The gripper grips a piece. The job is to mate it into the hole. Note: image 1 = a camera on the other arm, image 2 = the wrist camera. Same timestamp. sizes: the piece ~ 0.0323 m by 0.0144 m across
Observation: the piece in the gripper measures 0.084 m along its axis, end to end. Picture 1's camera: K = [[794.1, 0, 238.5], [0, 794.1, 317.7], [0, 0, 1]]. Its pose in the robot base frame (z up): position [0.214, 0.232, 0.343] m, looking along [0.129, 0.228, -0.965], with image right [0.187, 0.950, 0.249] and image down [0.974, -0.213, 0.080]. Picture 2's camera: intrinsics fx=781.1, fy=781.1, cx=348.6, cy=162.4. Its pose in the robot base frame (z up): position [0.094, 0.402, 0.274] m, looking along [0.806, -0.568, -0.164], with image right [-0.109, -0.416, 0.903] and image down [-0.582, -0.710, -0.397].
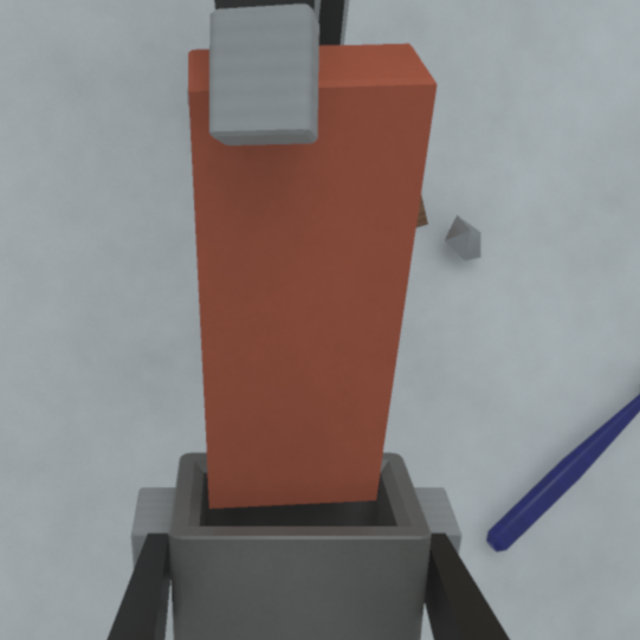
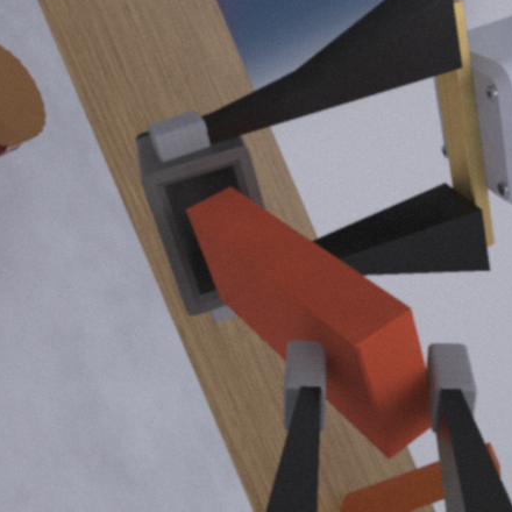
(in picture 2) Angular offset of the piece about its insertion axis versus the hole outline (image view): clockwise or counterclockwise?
counterclockwise
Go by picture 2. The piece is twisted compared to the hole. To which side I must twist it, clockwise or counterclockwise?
Clockwise
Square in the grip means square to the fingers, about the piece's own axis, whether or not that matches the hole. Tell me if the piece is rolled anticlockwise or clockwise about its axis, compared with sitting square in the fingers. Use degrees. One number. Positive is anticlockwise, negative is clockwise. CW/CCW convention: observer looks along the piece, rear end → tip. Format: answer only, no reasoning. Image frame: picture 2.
18
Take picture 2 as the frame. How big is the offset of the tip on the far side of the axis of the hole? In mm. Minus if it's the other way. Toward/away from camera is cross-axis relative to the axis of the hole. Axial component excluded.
1.5
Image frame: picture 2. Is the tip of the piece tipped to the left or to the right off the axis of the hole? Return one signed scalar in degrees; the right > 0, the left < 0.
-18
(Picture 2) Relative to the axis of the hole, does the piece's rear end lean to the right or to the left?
Right
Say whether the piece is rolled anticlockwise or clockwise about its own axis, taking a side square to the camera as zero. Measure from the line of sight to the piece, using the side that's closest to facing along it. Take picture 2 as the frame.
Clockwise
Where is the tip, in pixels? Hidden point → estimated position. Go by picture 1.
(289, 477)
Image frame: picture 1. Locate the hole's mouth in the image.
(295, 490)
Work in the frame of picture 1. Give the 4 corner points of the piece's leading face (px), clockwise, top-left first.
(211, 457), (360, 450), (371, 499), (212, 507)
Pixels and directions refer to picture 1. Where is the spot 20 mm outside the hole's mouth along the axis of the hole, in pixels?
(298, 402)
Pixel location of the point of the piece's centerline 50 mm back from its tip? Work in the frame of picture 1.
(298, 271)
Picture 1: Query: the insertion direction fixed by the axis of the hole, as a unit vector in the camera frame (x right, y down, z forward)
[0.00, 0.94, 0.35]
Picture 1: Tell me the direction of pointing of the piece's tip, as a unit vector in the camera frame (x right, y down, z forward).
[0.01, 0.79, 0.61]
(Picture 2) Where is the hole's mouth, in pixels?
(217, 234)
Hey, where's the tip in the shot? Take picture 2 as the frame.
(224, 243)
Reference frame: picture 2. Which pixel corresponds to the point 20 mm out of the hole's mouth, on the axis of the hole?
(227, 268)
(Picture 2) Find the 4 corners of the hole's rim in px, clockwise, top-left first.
(164, 188), (234, 167), (266, 277), (201, 298)
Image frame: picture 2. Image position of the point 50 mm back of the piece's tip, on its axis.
(314, 316)
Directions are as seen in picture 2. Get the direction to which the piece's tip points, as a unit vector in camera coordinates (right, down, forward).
[-0.56, -0.27, 0.78]
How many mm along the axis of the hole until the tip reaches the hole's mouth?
3.8 mm
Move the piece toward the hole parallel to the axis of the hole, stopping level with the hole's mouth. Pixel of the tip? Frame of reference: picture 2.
(222, 237)
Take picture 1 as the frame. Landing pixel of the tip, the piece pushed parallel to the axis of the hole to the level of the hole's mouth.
(288, 494)
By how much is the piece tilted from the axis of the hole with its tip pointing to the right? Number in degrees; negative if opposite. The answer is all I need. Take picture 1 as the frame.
-1
